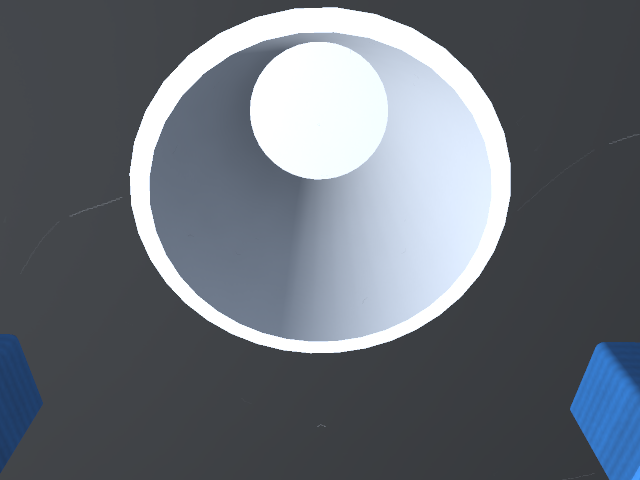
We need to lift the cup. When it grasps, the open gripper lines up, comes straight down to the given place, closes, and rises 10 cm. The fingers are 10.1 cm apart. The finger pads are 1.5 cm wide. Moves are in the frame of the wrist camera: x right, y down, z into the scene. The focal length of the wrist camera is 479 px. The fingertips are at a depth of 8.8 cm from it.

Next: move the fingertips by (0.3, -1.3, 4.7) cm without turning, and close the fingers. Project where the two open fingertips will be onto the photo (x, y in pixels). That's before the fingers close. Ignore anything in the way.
(141, 279) and (500, 285)

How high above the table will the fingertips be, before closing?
4.1 cm

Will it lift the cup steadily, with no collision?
No.

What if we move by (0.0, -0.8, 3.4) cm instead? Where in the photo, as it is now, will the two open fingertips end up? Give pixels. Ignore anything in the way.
(112, 301) and (509, 306)

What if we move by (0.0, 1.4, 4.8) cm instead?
(134, 373) and (489, 377)

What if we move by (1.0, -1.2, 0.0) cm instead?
(86, 304) and (633, 312)

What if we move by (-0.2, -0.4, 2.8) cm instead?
(94, 321) and (512, 327)

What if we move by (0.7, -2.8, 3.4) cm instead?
(139, 224) and (534, 231)
